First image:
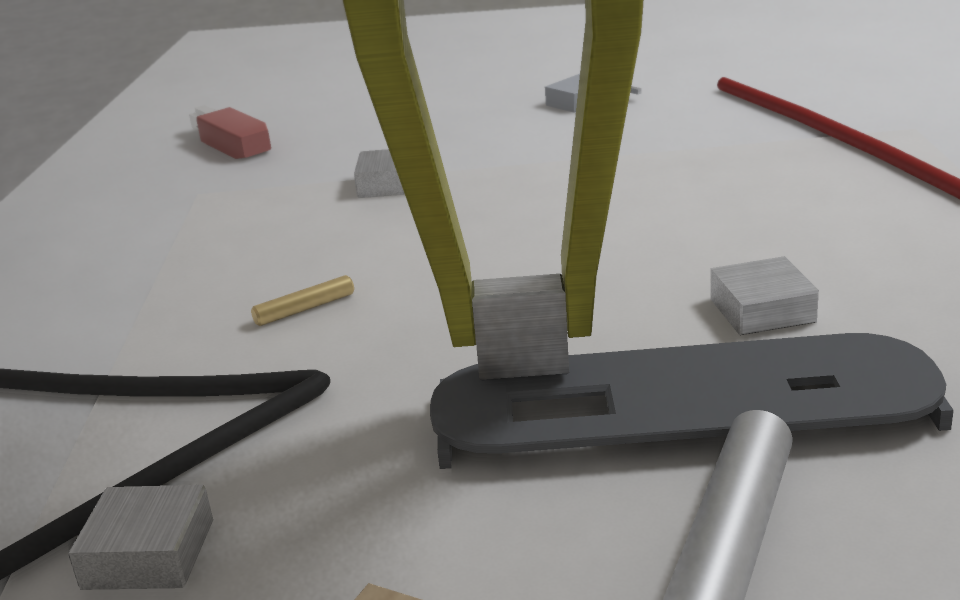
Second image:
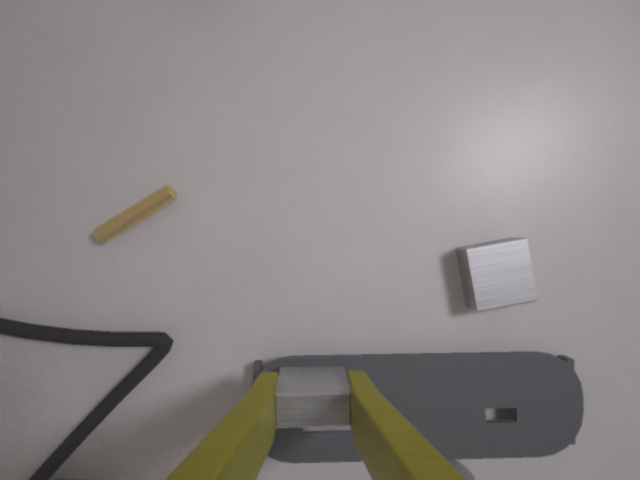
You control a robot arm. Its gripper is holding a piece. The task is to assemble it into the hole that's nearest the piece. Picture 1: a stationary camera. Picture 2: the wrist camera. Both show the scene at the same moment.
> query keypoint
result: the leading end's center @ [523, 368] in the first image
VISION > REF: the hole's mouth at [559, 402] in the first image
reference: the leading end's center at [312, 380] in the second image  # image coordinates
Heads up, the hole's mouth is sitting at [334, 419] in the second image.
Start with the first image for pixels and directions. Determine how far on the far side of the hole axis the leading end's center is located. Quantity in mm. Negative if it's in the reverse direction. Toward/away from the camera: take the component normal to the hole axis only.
15.4
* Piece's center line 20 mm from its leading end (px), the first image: [518, 301]
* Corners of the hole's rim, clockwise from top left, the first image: [511, 394], [605, 387], [609, 411], [512, 418]
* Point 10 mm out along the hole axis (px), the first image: [557, 369]
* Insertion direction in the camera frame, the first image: [0.09, 0.88, 0.46]
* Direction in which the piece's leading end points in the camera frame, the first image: [0.08, 0.89, 0.45]
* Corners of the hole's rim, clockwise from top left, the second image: [302, 404], [366, 403], [366, 433], [302, 434]
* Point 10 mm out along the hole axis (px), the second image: [336, 432]
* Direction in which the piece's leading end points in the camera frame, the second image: [-0.03, 0.01, 1.00]
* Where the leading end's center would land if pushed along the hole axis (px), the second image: [312, 378]
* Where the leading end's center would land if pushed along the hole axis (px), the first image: [523, 373]
